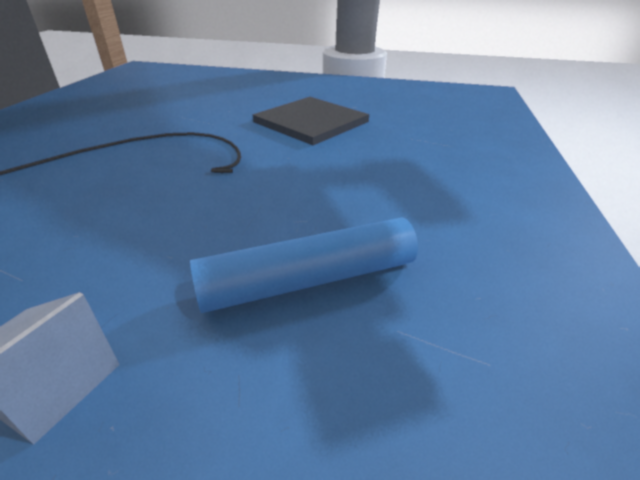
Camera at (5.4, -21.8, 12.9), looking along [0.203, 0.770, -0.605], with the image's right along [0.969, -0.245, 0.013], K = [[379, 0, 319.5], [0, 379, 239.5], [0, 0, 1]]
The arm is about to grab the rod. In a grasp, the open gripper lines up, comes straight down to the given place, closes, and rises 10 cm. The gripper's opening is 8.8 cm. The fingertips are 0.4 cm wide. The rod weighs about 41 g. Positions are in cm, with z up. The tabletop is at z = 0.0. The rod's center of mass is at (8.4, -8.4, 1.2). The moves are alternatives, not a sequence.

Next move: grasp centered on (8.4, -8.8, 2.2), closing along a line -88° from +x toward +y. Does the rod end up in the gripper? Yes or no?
No

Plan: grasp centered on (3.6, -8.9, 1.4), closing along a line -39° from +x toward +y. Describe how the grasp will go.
It slips out as the fingers close.

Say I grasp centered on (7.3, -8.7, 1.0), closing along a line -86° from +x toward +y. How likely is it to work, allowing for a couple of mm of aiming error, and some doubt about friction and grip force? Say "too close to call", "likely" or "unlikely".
likely
